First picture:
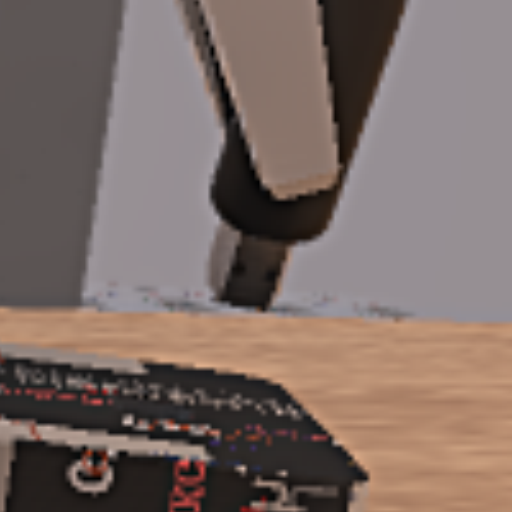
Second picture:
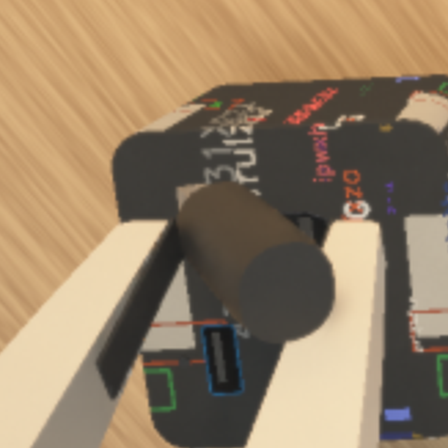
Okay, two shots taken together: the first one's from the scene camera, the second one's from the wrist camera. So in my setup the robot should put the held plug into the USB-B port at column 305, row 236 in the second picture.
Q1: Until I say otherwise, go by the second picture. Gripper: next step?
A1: Tilt the held plug's tail end 33 degrees left and 3 degrees down in the image, pivoting on its tip. Roll it 3 degrees counterclockwise, as seen from its tail end. Move the held plug 12 mm right and 10 mm down in the image. Then slide it straight in.
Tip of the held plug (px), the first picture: (242, 288)
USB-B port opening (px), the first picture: (151, 408)
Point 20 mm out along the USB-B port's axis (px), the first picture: (178, 227)
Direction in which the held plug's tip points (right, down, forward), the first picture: [-0.17, 0.77, 0.61]
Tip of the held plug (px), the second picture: (203, 208)
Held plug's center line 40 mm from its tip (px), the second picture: (270, 275)
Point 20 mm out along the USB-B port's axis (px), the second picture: (268, 281)
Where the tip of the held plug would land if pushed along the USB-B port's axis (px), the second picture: (231, 184)
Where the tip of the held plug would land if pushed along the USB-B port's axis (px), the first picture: (225, 400)
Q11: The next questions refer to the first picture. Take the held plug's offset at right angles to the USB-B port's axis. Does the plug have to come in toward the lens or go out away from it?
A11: in
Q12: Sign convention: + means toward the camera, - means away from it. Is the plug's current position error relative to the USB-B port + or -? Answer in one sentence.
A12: The error is -.
